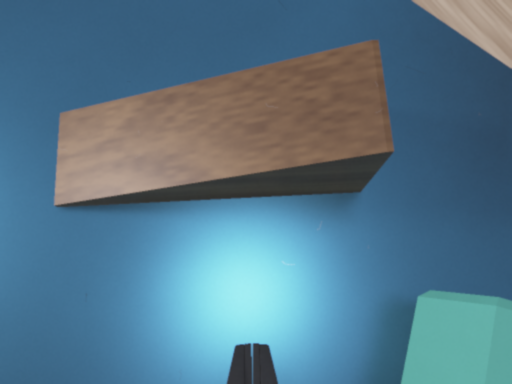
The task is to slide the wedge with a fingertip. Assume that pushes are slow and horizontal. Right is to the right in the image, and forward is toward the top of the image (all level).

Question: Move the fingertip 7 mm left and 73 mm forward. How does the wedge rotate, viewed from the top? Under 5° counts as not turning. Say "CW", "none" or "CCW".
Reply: CW

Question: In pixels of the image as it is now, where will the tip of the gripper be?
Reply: (230, 125)

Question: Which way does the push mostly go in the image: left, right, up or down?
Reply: up

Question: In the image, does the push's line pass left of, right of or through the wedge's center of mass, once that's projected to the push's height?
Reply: Left of it

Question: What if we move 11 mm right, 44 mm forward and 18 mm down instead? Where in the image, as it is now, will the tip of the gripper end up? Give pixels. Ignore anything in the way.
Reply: (281, 221)

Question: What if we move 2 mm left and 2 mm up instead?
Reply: (246, 352)

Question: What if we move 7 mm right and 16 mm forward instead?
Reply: (273, 297)

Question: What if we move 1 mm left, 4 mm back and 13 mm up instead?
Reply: (249, 370)
